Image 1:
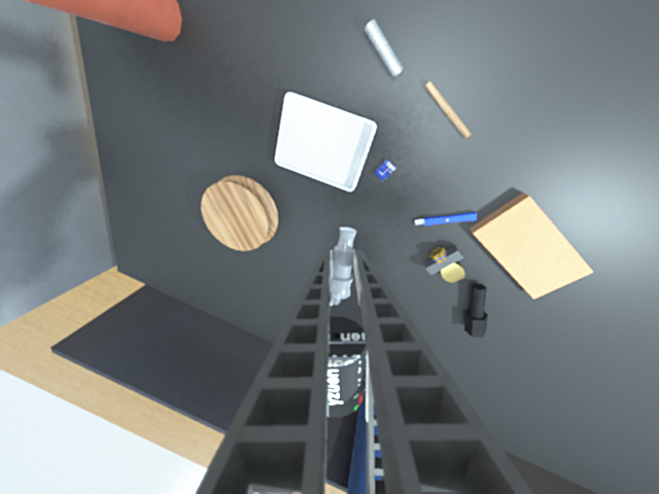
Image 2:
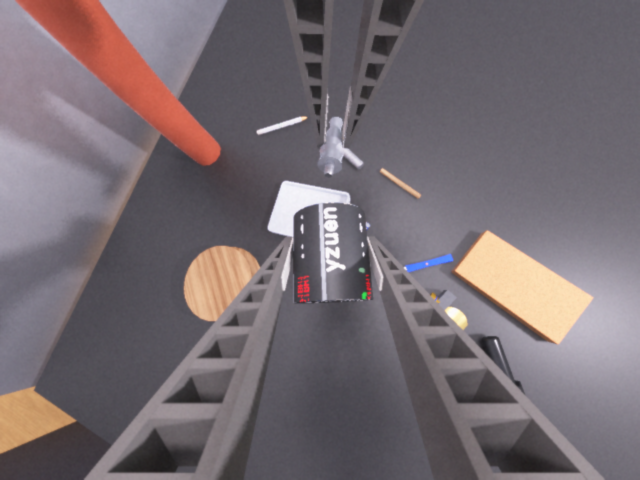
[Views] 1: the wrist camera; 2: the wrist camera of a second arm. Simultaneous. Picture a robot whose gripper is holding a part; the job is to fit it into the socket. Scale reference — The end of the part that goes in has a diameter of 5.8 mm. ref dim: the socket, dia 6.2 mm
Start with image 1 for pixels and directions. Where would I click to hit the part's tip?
[334, 302]
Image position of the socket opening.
[335, 334]
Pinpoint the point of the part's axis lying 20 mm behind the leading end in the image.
[340, 272]
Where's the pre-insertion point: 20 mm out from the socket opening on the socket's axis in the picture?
[335, 310]
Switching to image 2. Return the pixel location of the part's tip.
[328, 175]
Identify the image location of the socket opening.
[330, 218]
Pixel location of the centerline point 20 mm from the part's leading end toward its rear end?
[332, 150]
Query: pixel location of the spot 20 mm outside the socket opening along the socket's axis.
[328, 188]
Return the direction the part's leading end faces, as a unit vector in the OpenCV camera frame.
[-0.13, 0.91, -0.39]
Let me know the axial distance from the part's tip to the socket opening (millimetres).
27.5
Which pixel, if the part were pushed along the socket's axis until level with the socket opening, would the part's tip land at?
[330, 217]
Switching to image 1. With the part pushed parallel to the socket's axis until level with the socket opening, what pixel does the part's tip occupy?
[335, 337]
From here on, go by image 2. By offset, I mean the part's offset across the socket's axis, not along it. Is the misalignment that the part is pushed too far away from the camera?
No
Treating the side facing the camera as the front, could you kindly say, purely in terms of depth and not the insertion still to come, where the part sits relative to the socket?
In front of it
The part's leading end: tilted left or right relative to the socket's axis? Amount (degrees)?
9° left
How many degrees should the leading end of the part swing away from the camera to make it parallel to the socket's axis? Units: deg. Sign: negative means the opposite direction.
+7
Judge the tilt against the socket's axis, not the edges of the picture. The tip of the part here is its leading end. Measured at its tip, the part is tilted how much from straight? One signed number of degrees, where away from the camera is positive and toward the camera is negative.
-7°
